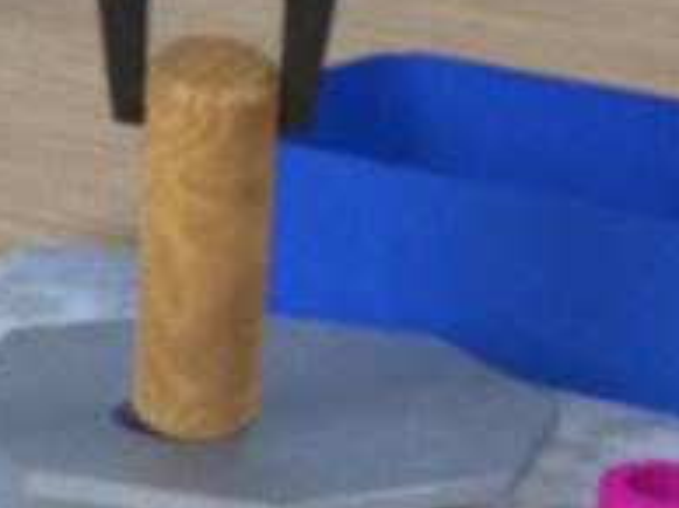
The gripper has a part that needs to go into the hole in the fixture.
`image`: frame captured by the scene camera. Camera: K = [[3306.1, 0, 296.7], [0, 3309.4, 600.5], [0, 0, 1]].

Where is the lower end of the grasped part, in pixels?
(194, 411)
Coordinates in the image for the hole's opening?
(183, 416)
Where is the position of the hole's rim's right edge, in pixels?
(255, 420)
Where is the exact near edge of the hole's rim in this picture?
(182, 439)
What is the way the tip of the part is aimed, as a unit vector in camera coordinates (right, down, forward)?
[-0.06, 0.79, 0.62]
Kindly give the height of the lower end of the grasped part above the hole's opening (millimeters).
3
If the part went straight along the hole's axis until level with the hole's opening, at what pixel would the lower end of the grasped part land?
(194, 426)
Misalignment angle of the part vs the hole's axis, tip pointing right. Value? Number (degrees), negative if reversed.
0
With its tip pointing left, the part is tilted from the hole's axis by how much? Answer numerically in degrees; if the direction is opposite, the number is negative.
0
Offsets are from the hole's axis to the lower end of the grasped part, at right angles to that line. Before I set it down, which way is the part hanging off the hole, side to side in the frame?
Right
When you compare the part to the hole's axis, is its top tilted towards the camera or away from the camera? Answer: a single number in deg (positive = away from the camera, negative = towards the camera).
-17
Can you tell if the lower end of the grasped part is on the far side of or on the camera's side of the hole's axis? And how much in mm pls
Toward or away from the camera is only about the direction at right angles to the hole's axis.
5 mm to the camera's side
